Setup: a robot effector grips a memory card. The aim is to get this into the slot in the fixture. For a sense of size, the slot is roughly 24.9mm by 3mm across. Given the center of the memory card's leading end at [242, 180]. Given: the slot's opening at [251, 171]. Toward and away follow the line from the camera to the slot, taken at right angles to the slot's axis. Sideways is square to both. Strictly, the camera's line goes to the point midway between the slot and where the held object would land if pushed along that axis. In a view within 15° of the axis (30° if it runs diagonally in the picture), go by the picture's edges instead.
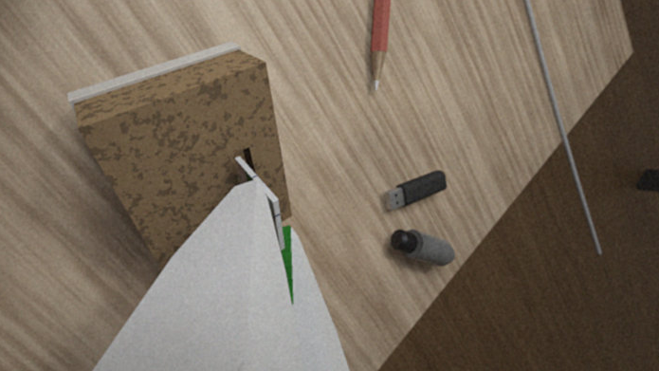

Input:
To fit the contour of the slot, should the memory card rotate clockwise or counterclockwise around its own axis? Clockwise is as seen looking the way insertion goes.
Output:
Counterclockwise
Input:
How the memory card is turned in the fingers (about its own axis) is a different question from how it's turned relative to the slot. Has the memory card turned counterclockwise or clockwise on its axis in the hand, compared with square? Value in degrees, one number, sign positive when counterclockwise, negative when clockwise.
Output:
-20
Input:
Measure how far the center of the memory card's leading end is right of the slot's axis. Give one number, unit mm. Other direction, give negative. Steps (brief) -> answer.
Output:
Leading end at [242, 180], slot at [251, 171]
Gap along the axis ≈ 2.2 mm
Pushed straight in, it lands at [239, 178]
Its miss has a component of 13.0 px left
Scale that way ≈ 2.35 px/mm
Offset = 13.0 / 2.35 = 5.5 mm
So: -5.5
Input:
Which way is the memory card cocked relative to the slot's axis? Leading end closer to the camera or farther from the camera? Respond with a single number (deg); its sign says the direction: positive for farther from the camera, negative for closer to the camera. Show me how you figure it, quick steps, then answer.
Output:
Leading end at [242, 180]
30 mm back along its center line: [276, 223]
If it were straight, that would be at [279, 222]
The difference has a component of 1.4 px closer to the camera
At about 1.81 px/mm, that's 1.4 / 1.81 = 0.8 mm
Its rear end leans asin(0.8 / 30) = 2° that way, so its leading end points farther from the camera
So: 2
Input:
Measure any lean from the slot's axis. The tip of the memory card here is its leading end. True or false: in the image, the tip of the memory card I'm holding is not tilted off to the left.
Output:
True
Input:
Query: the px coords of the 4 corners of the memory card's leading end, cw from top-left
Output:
[234, 157], [239, 156], [248, 200], [244, 202]
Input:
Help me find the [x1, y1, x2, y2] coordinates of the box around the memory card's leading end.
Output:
[234, 156, 248, 202]
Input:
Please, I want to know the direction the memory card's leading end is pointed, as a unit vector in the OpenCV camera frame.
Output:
[-0.49, -0.44, 0.75]
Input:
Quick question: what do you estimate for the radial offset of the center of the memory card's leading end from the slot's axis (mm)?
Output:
5.9 mm
